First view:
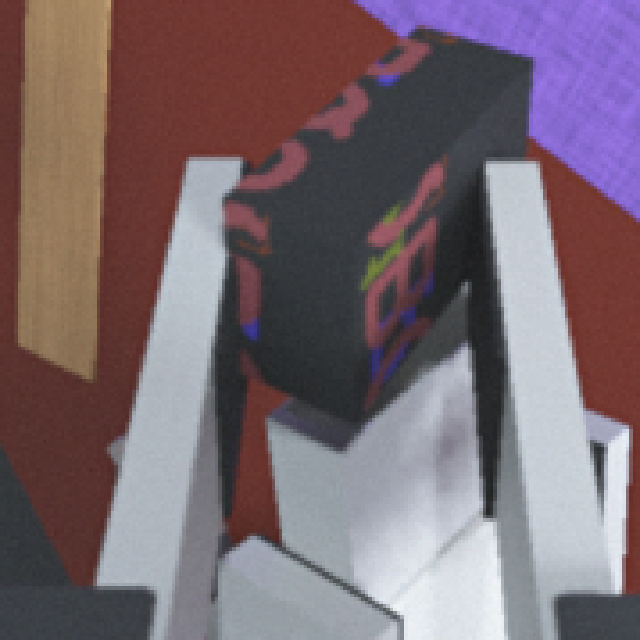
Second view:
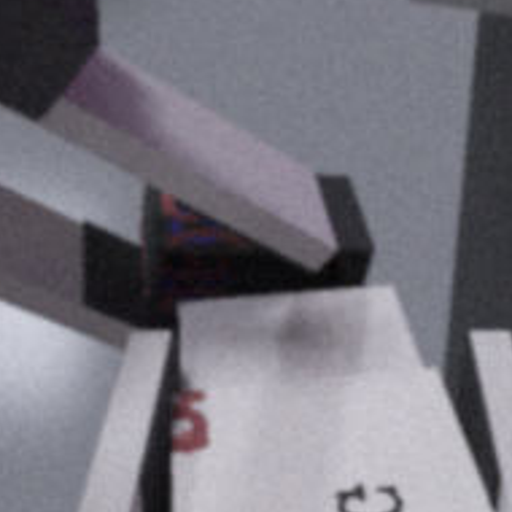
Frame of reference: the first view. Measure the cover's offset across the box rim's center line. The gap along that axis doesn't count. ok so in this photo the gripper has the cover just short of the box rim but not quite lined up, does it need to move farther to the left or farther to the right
farther to the right
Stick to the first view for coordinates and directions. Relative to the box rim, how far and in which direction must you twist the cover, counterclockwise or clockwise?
Twist it 9° clockwise.
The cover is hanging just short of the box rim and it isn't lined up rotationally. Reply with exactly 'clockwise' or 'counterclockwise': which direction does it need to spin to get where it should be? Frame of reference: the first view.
clockwise
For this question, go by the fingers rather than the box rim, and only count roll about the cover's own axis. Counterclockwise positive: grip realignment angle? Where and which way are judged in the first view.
+30°
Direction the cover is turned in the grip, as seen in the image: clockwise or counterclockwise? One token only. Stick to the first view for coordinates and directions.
clockwise
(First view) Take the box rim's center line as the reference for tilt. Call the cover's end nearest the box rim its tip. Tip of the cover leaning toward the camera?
No
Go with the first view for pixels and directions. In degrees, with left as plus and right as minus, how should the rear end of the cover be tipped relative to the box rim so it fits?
+6°
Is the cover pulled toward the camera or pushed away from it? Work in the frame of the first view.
pulled
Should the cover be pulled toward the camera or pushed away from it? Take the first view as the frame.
pushed
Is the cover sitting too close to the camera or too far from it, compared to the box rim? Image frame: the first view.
Too close
